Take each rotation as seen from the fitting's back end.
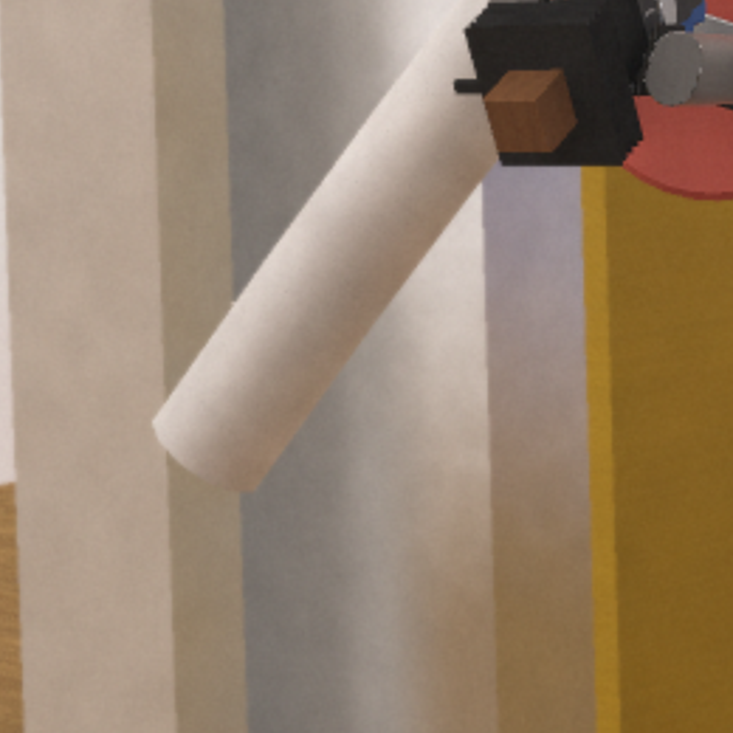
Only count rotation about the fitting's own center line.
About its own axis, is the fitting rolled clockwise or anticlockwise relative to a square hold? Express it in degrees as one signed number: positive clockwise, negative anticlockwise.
21
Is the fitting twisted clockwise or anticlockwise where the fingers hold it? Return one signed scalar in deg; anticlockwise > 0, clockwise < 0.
-21
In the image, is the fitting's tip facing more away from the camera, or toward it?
Toward
